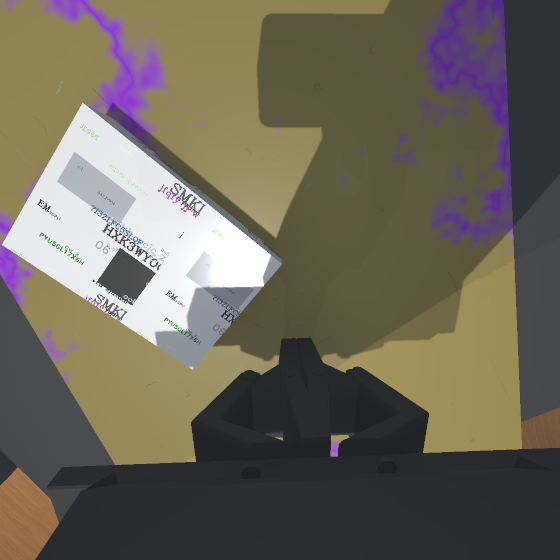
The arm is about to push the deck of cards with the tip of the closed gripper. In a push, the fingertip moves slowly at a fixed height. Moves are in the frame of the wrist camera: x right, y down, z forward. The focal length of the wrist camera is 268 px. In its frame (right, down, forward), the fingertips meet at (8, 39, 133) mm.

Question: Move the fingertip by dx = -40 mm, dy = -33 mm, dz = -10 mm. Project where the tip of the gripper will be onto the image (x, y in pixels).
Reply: (210, 294)

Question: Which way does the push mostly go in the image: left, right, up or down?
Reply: left

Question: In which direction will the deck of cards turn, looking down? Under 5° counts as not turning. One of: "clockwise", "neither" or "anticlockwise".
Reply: neither
